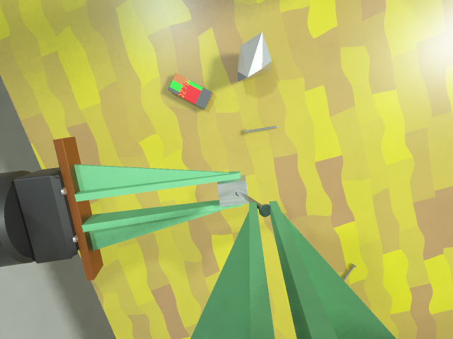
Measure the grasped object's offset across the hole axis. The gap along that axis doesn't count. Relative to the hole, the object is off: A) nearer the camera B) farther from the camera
A
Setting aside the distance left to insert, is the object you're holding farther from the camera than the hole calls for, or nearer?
Nearer
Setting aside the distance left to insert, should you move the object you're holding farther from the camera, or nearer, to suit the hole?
Farther
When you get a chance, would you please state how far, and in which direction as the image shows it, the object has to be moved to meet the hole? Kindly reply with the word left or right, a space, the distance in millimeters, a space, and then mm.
right 2 mm
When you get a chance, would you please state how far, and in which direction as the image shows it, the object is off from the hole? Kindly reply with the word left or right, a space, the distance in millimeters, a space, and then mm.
left 2 mm
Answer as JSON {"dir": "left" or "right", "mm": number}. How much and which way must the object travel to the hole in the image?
{"dir": "right", "mm": 2}
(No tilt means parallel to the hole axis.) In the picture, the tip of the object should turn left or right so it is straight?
right
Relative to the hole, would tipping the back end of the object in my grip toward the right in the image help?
No
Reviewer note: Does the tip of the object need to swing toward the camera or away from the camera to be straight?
The tip needs to swing 3° toward the camera.
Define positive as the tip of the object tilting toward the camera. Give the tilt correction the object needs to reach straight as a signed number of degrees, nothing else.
3
